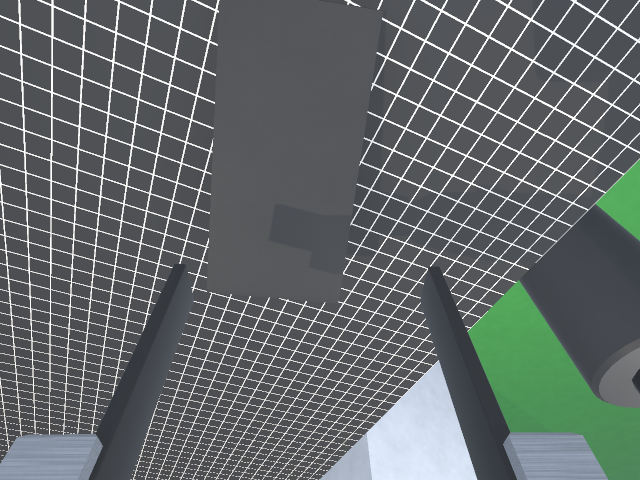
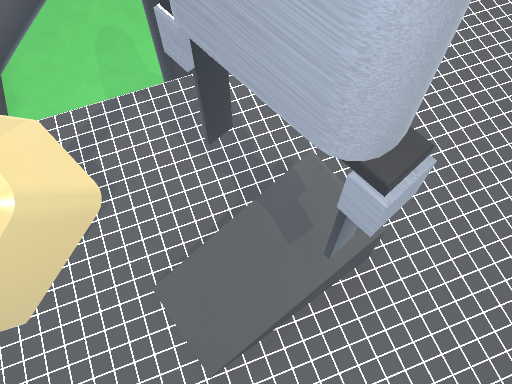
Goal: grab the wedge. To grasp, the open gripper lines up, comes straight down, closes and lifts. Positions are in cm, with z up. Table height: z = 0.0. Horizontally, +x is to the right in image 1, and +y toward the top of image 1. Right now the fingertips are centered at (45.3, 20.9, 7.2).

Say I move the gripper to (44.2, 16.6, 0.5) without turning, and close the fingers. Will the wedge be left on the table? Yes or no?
Yes

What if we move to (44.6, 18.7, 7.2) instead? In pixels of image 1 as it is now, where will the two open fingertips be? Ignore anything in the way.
(183, 330) and (392, 331)

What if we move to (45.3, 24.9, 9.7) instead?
(113, 212) and (487, 217)

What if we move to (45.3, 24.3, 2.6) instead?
(205, 120) and (407, 124)

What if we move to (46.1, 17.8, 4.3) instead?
(242, 288) and (411, 290)

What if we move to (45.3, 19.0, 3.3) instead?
(225, 252) and (393, 254)

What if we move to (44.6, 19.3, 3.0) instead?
(208, 240) and (376, 242)

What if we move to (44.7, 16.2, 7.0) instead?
(202, 369) and (386, 369)
